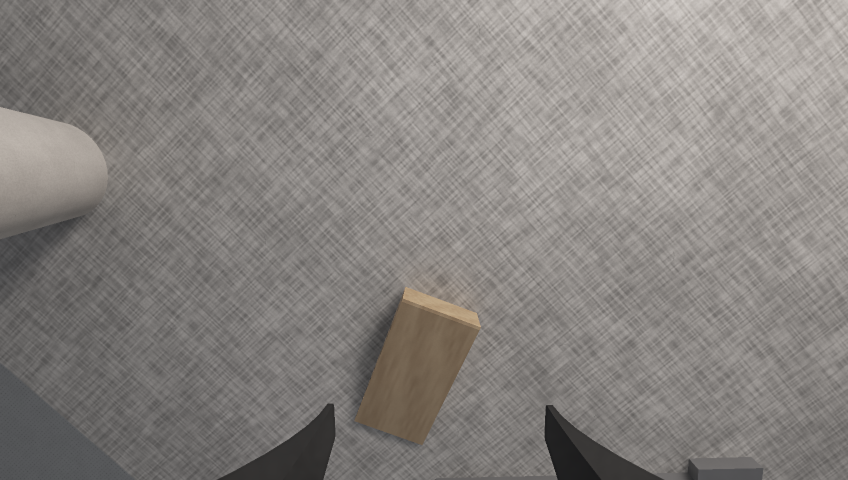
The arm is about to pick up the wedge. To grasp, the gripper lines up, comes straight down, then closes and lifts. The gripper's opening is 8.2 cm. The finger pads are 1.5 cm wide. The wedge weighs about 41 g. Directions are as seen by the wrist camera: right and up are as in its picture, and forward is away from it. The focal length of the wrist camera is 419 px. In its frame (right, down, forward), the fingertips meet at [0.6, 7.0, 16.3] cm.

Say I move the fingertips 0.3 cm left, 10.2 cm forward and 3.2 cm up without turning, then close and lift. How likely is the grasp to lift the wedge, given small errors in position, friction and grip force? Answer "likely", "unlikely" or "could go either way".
could go either way

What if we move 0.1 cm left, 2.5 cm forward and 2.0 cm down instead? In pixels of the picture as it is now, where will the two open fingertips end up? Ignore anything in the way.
[343, 438] and [525, 440]

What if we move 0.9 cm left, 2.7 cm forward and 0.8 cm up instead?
[328, 377] and [508, 378]

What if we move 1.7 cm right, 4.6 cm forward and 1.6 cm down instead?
[387, 412] and [552, 413]
